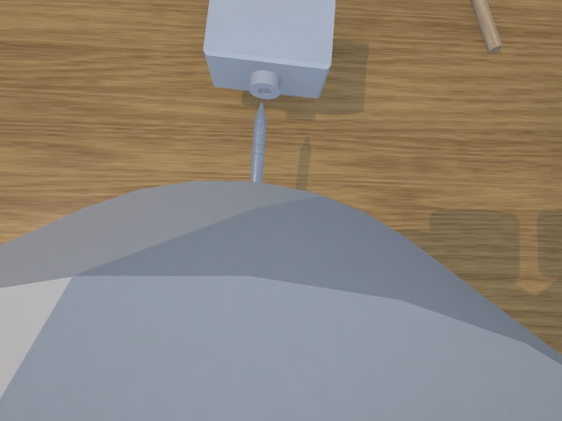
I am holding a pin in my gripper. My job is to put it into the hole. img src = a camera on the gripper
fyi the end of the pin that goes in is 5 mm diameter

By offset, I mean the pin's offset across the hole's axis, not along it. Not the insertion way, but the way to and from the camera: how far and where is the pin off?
8.4 mm too close to the camera

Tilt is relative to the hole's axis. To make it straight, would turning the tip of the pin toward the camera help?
No

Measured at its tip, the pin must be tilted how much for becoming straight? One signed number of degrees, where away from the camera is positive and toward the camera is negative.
+7°

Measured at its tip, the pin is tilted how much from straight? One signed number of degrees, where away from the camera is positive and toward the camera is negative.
-7°

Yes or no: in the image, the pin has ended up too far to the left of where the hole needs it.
Yes
